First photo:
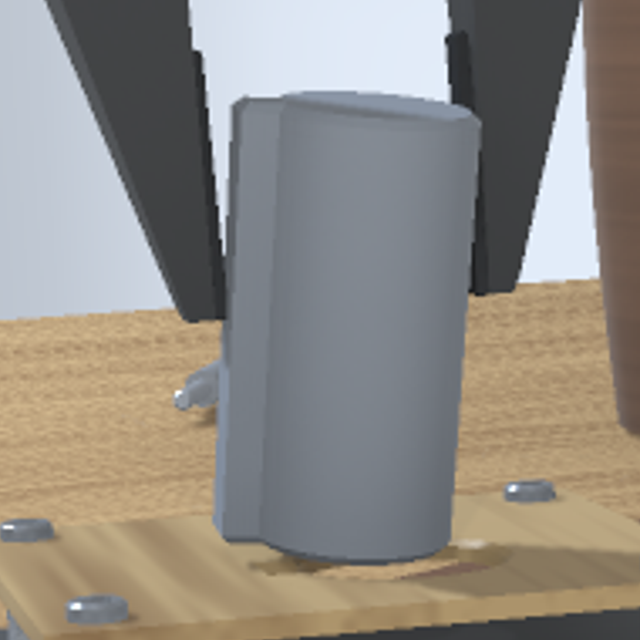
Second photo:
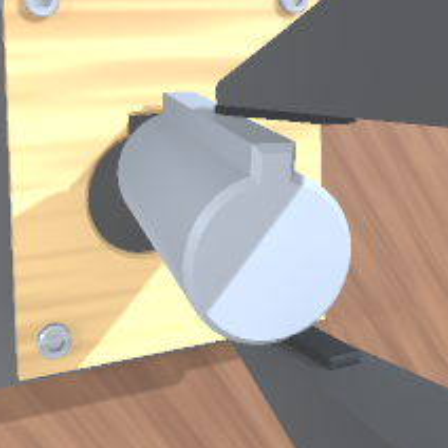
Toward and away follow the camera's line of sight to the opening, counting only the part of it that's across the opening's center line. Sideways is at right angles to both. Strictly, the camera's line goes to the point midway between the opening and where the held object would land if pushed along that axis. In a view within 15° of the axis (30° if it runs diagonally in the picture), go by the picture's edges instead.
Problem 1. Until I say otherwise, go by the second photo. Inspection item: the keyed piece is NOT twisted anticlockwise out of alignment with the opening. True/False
True

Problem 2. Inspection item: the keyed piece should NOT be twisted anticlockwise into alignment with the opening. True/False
False

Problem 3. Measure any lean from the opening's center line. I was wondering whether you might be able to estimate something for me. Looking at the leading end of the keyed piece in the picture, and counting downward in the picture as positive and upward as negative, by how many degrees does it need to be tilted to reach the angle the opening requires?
+7°

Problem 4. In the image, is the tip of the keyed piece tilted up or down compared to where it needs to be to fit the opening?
up

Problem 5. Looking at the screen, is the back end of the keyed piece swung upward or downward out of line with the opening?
downward

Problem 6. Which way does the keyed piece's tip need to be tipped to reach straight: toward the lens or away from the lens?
Toward the lens, by 4°.

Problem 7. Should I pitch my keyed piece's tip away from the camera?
No.

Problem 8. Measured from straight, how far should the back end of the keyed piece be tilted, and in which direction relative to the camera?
4°, away from the camera

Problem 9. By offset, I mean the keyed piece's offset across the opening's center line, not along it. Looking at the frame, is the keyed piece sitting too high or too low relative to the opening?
Too high

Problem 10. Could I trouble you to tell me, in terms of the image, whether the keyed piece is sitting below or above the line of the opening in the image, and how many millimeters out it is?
Above, 6 mm

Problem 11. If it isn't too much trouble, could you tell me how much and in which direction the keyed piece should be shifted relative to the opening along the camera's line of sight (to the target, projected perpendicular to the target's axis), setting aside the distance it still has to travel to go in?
1 mm toward the camera
